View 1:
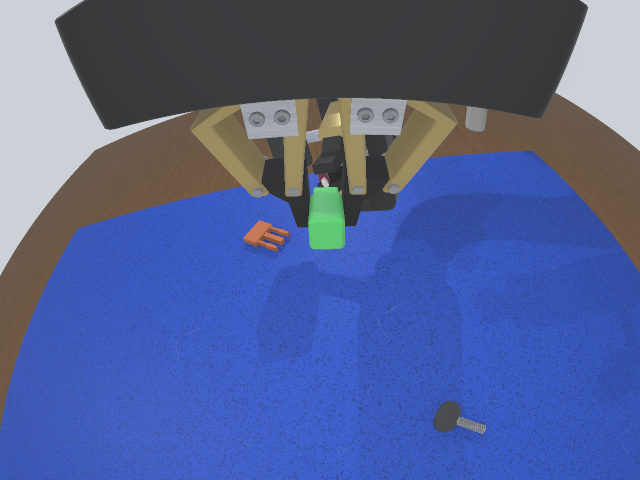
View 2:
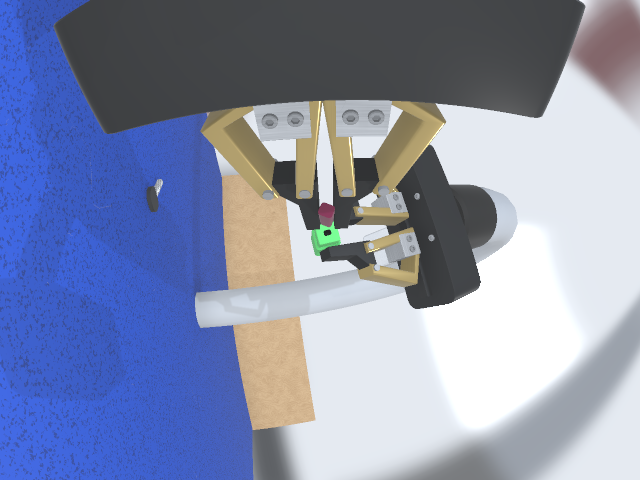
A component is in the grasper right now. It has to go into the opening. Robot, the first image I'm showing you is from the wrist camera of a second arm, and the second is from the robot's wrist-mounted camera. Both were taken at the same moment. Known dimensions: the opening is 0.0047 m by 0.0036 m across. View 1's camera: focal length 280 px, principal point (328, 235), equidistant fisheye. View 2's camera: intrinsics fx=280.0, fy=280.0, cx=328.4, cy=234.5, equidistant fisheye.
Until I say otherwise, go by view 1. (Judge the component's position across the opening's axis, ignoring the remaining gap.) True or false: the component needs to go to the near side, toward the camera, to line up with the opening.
True
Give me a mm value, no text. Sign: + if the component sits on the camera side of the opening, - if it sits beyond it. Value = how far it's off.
-2.0
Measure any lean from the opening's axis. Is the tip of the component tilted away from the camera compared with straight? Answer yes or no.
no
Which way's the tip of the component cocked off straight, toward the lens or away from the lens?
Toward
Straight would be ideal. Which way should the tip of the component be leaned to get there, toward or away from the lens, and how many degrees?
Away from the lens, 6°
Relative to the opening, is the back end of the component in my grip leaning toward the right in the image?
No
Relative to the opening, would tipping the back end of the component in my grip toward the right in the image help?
Yes
